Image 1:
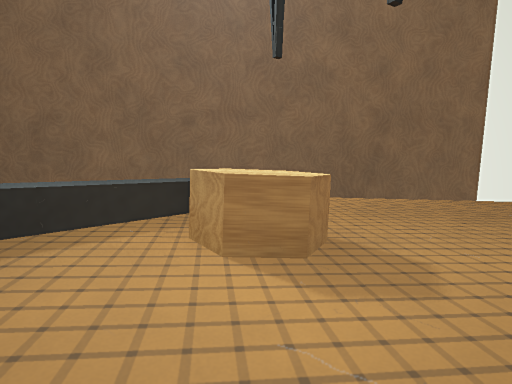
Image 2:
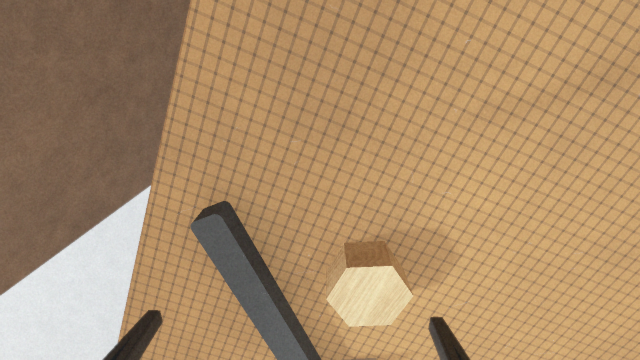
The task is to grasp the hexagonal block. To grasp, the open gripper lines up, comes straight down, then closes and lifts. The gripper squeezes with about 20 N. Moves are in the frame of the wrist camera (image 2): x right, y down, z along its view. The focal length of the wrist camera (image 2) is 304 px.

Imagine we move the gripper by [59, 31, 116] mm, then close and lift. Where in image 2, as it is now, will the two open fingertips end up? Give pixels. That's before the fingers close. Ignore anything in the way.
[312, 289] and [450, 292]

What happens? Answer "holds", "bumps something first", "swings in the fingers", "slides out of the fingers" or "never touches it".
holds
